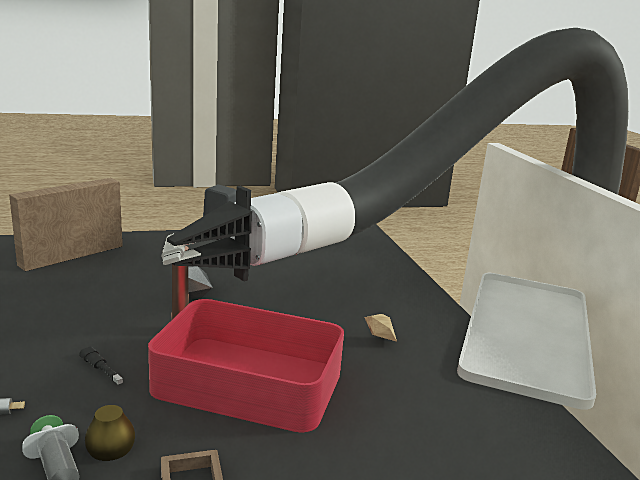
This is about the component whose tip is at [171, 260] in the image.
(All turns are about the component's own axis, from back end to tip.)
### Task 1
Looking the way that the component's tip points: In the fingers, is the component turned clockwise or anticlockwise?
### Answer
clockwise

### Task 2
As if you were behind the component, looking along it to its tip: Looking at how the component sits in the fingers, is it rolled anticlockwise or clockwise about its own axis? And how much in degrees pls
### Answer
clockwise, 18.7°

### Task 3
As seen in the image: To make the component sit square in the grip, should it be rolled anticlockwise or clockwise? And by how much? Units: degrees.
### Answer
clockwise, 18.7°

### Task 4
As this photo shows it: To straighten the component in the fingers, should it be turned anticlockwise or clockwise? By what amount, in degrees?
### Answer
clockwise, 18.7°
